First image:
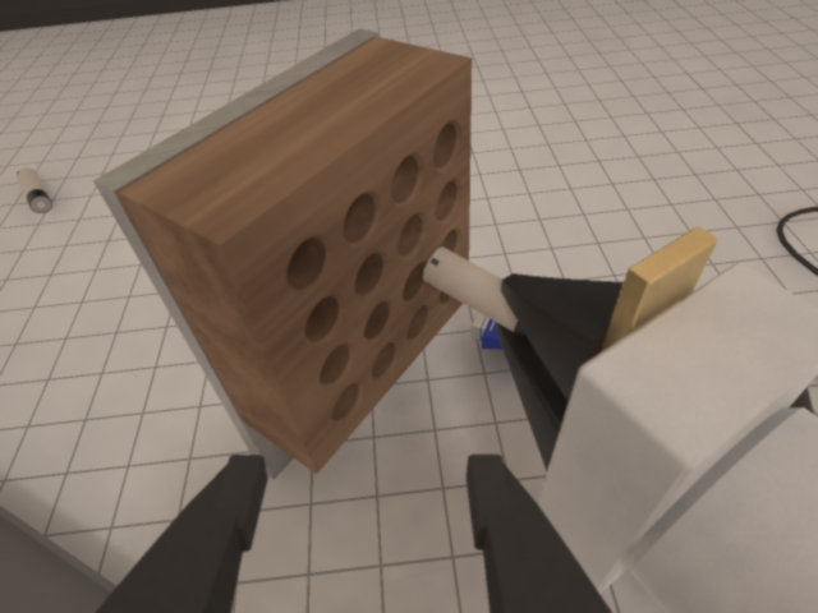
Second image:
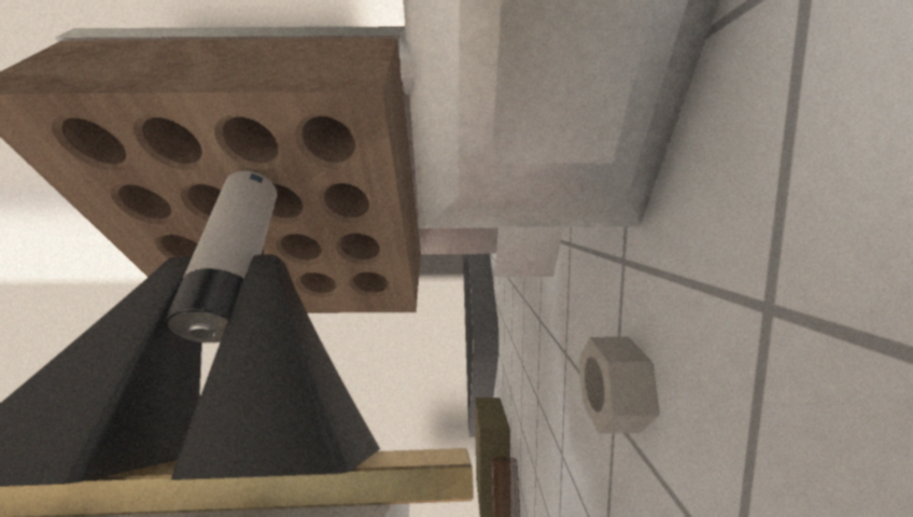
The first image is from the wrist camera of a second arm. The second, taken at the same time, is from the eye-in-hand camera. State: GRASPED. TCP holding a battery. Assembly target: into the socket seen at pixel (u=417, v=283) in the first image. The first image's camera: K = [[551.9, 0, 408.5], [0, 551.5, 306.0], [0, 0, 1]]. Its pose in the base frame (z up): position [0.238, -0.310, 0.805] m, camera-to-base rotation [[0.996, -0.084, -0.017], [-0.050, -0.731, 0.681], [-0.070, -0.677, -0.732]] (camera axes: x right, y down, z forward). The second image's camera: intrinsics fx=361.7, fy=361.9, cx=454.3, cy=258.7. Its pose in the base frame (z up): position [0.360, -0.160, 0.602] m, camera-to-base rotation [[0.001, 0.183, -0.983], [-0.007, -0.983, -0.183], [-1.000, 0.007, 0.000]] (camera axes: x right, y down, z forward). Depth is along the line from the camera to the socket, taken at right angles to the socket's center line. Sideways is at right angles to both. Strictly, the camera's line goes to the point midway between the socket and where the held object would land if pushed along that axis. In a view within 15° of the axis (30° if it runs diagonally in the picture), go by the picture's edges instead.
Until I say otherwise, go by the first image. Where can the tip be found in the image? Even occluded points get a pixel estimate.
(433, 264)
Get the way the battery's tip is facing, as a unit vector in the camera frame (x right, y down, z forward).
[-0.81, -0.48, 0.33]
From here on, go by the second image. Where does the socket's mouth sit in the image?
(278, 204)
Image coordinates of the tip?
(251, 189)
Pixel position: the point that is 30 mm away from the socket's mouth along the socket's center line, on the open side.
(244, 274)
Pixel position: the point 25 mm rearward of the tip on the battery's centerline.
(231, 247)
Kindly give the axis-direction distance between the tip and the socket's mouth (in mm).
2.1 mm
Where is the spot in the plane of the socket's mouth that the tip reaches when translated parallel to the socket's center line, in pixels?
(254, 185)
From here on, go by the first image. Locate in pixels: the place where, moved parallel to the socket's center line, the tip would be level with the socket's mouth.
(428, 261)
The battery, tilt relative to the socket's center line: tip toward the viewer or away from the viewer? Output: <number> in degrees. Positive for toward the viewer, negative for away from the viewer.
6
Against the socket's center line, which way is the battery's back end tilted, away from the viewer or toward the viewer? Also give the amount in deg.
away, 6°
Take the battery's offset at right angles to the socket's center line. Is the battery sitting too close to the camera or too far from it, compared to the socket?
Too far
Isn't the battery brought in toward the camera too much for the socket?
No
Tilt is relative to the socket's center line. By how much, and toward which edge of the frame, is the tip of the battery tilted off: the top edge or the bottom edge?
5° toward the top edge
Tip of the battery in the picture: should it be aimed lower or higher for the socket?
lower
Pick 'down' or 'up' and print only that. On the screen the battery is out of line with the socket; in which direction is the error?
up
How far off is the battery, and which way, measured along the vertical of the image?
9.1 mm toward the top
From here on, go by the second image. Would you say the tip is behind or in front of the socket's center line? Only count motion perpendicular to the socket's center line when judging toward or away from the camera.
in front
